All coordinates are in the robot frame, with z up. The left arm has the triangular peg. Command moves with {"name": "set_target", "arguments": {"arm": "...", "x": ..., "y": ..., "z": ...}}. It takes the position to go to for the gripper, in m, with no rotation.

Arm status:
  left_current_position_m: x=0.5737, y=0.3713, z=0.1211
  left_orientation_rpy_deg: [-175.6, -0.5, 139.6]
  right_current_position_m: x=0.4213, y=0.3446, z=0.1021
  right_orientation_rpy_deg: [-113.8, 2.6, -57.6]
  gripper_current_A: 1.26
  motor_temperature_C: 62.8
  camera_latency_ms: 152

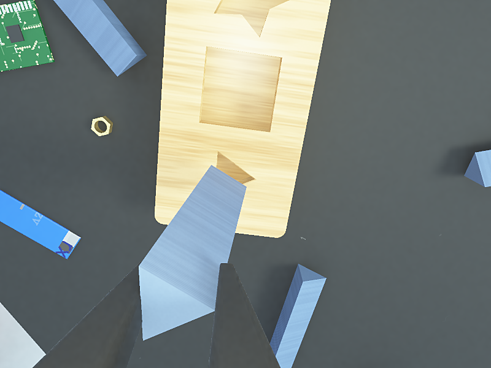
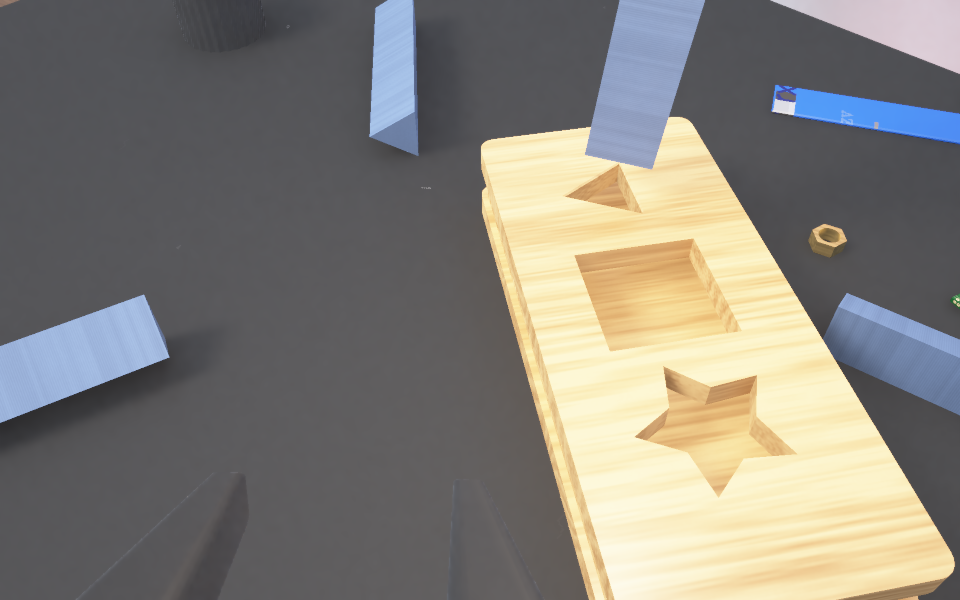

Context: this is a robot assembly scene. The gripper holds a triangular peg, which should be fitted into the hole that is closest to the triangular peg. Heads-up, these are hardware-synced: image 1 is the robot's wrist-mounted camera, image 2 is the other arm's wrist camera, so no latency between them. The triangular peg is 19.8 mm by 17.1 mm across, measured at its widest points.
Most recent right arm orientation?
[-113.8, 2.6, -57.6]
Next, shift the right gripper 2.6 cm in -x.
{"name": "set_target", "arguments": {"arm": "right", "x": 0.3953, "y": 0.3446, "z": 0.1021}}
